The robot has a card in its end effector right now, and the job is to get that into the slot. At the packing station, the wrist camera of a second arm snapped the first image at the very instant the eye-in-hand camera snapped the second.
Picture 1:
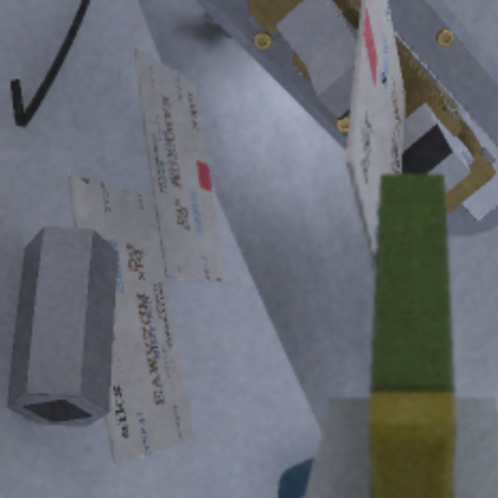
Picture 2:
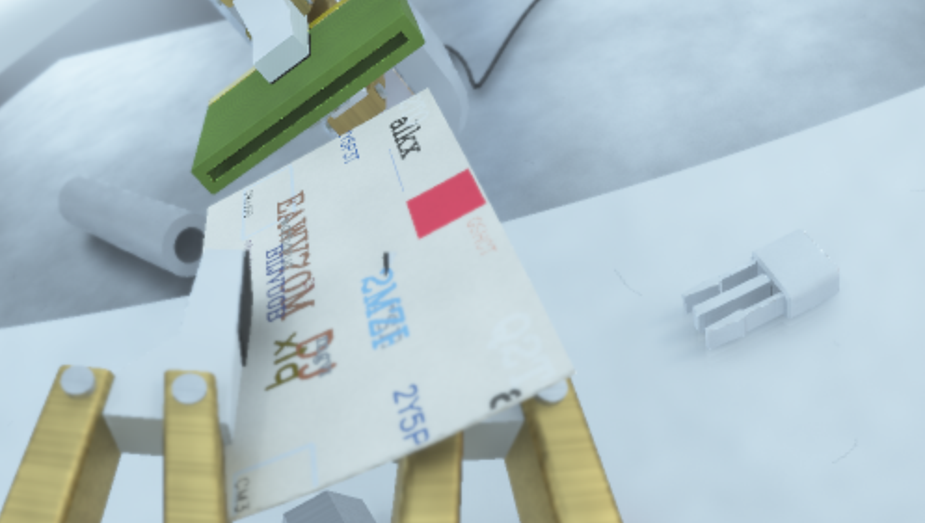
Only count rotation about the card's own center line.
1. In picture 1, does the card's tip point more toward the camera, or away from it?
Toward
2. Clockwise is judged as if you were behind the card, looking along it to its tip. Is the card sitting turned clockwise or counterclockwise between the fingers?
Counterclockwise
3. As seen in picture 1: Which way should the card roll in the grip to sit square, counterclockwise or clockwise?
Counterclockwise
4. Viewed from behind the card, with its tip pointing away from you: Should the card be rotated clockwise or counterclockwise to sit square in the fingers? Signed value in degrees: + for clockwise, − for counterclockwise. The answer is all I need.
+30
